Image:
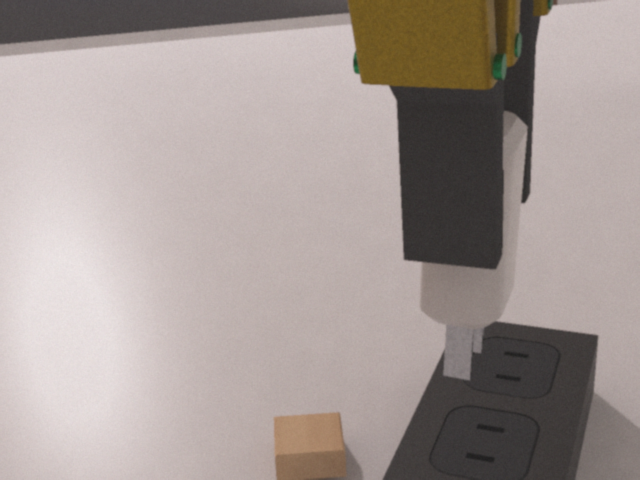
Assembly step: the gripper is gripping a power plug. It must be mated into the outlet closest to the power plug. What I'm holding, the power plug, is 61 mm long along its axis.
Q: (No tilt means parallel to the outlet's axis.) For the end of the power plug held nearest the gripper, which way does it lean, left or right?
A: right

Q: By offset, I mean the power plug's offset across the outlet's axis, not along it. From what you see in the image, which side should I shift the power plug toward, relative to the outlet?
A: The right

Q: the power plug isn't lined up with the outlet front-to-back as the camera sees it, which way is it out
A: forward, toward the camera

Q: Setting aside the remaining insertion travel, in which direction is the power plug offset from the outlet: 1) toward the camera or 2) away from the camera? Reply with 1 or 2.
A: 1

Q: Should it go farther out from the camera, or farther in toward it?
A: Farther out from the camera, 1.8 mm.
